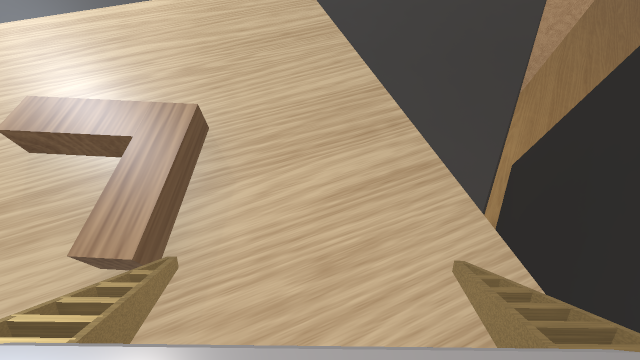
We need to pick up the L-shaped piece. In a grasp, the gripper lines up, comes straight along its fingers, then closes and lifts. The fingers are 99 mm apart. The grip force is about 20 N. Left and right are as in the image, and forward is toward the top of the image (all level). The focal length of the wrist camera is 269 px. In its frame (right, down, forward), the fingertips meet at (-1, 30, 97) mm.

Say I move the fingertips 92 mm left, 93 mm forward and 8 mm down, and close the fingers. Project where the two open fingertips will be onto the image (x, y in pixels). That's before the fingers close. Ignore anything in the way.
(65, 98) and (242, 102)

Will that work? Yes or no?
No

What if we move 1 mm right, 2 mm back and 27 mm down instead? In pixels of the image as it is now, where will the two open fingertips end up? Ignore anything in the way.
(205, 283) and (430, 286)

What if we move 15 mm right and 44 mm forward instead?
(238, 163) and (460, 167)
